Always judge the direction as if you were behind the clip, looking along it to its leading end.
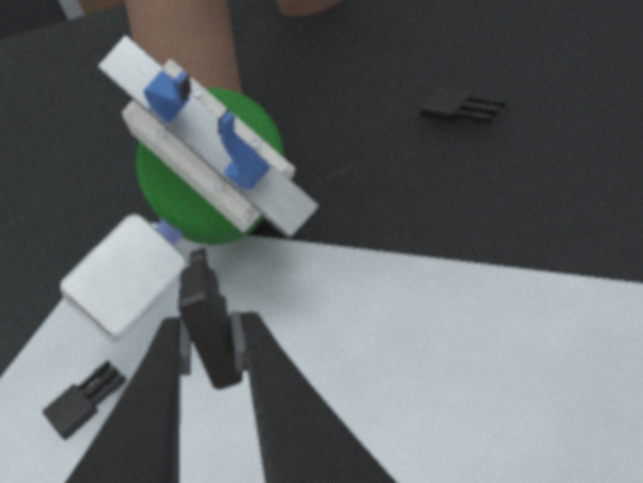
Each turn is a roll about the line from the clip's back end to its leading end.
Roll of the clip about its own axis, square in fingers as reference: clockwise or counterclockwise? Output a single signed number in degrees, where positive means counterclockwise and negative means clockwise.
18
